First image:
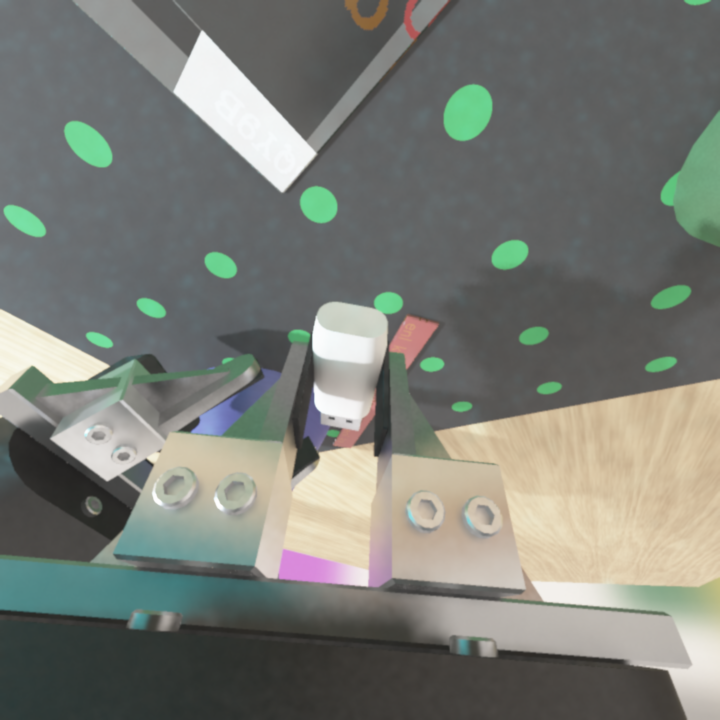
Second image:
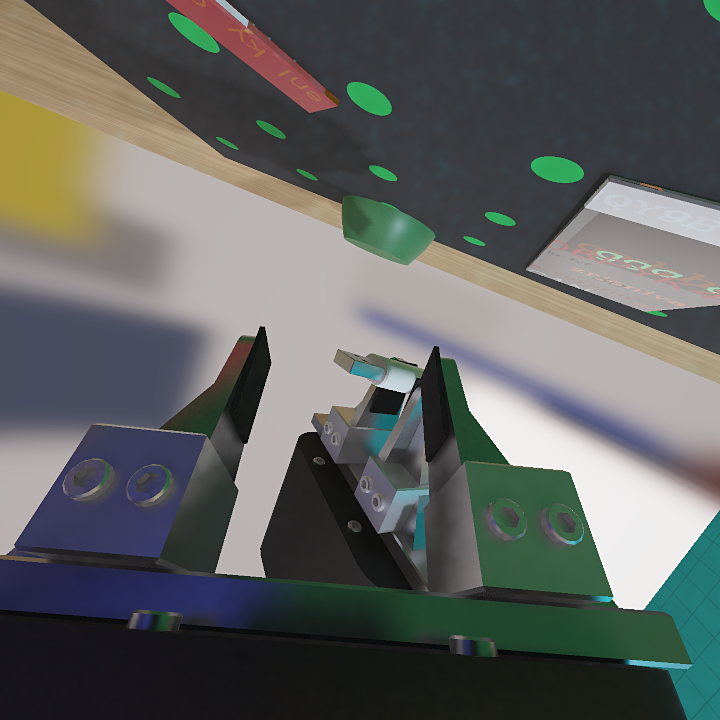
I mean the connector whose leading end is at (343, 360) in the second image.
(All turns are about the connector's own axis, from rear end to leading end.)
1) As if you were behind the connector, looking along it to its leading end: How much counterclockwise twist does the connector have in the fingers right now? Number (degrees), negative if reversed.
-5

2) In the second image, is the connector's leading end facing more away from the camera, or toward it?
toward

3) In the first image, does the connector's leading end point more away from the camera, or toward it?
away
